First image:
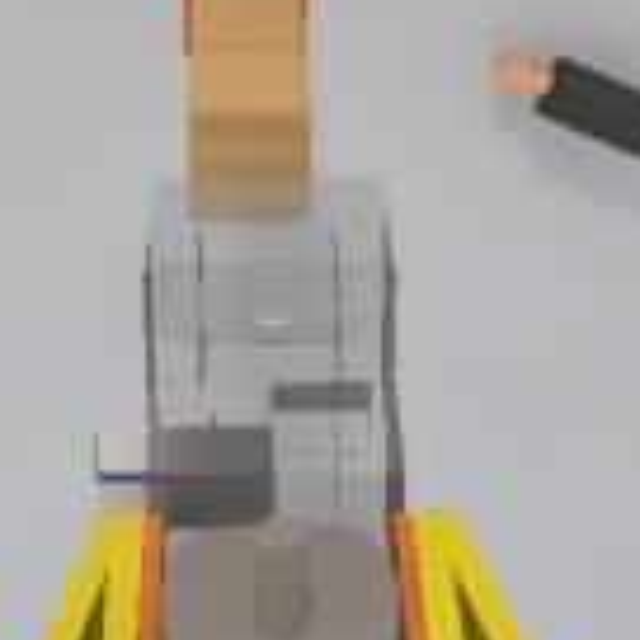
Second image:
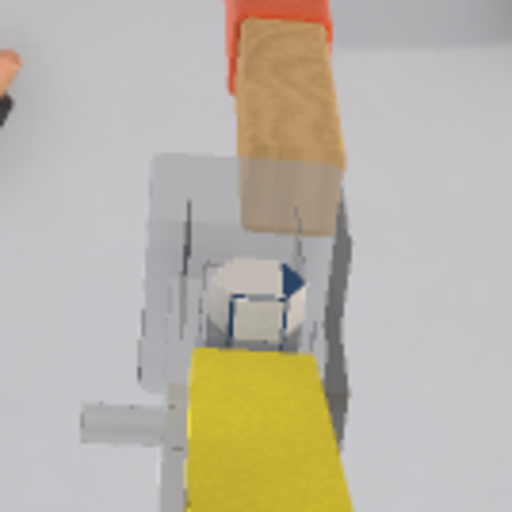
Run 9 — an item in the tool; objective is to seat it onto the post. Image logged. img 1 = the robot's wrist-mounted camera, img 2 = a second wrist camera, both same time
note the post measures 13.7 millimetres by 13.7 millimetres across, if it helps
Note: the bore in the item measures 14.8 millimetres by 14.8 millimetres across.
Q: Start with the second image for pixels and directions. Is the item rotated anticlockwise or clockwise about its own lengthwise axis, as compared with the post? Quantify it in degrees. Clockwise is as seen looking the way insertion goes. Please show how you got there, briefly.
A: Across its leading end, its midline runs from (145, 235) to (332, 247)
Matched to the post, that would run from (145, 234) to (332, 248)
So it's rolled about 1° anticlockwise
So: 1 degree anticlockwise
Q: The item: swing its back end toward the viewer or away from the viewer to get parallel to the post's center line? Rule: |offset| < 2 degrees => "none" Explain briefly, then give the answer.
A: Leading end at (239, 241)
20 mm back along its center line: (242, 317)
If it were straight, that would be at (242, 317)
The difference has a component of 0.0 px toward the viewer
At about 6.81 px/mm, that's 0.0 / 6.81 = 0.0 mm
Its back end leans asin(0.0 / 20) = 0° that way
So: none
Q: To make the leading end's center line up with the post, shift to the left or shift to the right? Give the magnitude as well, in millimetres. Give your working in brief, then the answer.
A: Leading end at (239, 241), post at (292, 192)
Gap along the axis ≈ 12.4 mm
Pushed straight on, it lands at (237, 199)
Its miss has a component of 55.6 px to the left
Scale that way ≈ 7.1 px/mm
Offset = 55.6 / 7.1 = 7.8 mm
So: 7.8 mm right
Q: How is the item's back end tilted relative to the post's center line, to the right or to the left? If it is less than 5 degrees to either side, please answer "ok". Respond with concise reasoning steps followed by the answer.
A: Leading end at (239, 241)
20 mm back along its center line: (242, 317)
If it were straight, that would be at (242, 317)
The difference has a component of 0.0 px to the right
At about 7.94 px/mm, that's 0.0 / 7.94 = 0.0 mm
Its back end leans asin(0.0 / 20) = 0° that way
So: ok
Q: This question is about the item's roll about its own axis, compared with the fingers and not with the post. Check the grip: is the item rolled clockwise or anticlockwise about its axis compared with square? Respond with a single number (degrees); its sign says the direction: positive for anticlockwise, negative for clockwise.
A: 0
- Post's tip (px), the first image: (249, 168)
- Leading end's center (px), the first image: (266, 280)
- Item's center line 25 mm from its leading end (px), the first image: (271, 399)
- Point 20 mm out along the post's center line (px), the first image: (251, 251)
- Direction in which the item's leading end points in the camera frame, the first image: [0.00, -0.54, 0.84]
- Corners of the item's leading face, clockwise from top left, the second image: (151, 150), (343, 162), (322, 327), (140, 316)
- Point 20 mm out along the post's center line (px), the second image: (299, 261)
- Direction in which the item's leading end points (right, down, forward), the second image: [0.00, -0.54, 0.84]
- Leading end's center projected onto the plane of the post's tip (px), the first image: (265, 229)
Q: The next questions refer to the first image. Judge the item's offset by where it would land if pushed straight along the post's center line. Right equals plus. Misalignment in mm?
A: 1.6 mm
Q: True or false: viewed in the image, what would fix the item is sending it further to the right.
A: False
